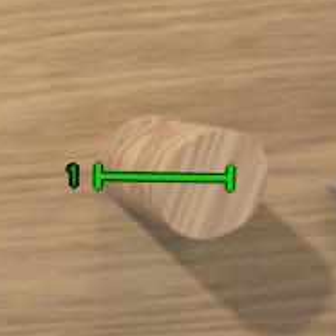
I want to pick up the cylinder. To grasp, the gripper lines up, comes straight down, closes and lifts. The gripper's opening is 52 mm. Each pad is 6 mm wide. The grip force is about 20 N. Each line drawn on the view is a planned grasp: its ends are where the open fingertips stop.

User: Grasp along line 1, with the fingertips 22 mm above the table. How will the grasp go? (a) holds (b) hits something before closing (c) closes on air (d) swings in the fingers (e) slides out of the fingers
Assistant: a
